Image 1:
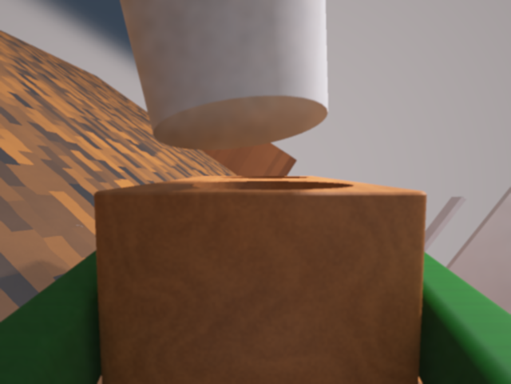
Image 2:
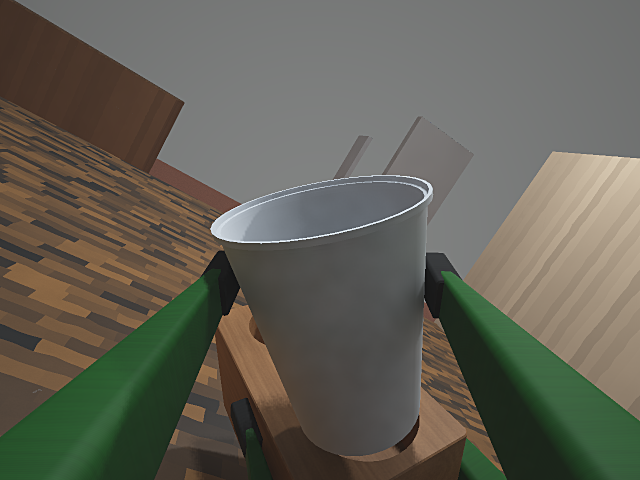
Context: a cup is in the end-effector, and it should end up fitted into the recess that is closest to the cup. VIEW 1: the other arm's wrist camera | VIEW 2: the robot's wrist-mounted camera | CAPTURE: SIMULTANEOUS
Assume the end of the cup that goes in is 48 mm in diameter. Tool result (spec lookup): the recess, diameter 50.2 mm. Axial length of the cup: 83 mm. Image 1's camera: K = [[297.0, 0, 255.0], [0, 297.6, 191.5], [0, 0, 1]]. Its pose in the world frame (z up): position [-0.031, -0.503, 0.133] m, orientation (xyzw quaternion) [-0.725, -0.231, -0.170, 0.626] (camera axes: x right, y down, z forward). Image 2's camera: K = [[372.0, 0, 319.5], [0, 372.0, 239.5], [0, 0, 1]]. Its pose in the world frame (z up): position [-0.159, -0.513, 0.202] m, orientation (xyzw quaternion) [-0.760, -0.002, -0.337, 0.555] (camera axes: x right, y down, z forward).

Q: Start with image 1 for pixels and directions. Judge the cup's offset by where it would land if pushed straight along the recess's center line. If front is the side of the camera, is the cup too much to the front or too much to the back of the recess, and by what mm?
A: Too much to the front, 8.8 mm.
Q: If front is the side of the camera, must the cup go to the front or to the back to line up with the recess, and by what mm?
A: To the back, 8.8 mm.
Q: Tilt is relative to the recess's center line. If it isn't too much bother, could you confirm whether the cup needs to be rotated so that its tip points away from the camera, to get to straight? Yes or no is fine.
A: Yes
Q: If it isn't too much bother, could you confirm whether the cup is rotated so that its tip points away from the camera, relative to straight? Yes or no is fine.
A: No
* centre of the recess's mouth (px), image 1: (270, 184)
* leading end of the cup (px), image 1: (241, 129)
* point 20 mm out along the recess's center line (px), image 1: (270, 120)
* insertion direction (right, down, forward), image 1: [0.00, 1.00, 0.08]
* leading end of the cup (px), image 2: (357, 402)
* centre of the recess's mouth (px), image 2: (361, 408)
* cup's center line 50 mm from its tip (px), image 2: (336, 291)
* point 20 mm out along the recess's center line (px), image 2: (363, 373)
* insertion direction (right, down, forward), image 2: [0.00, 0.92, 0.38]
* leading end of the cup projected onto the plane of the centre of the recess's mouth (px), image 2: (356, 431)
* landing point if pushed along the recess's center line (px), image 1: (242, 185)
